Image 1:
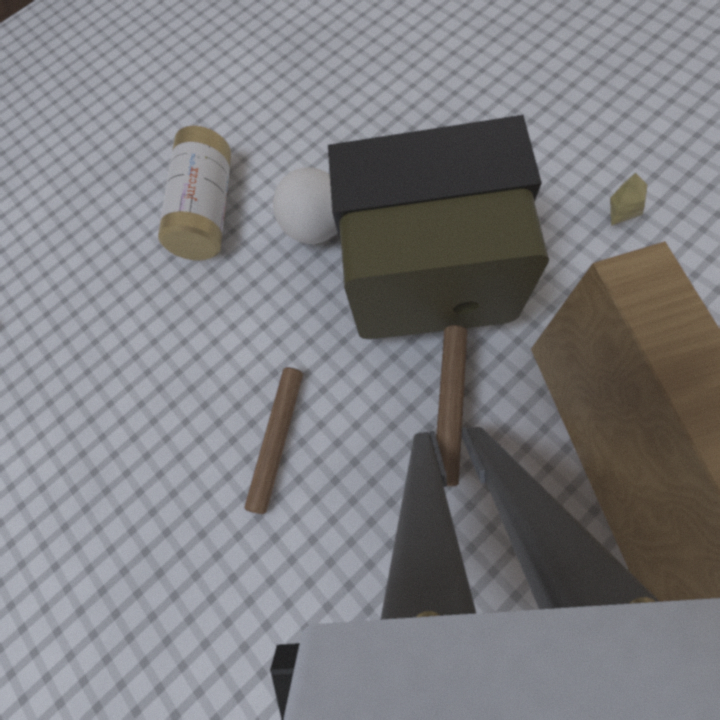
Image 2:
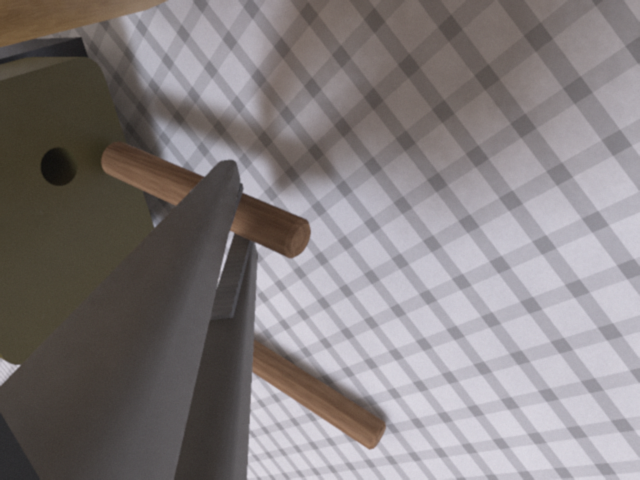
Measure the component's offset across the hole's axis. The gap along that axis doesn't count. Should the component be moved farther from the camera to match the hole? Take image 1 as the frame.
No
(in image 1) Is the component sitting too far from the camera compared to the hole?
Yes
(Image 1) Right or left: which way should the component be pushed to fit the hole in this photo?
It should be pushed to the right.
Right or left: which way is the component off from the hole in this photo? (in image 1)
It's off to the left.
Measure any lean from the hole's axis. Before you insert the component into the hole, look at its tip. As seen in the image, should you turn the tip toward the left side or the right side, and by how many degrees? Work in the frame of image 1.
The left side, 12 degrees
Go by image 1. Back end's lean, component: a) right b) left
b
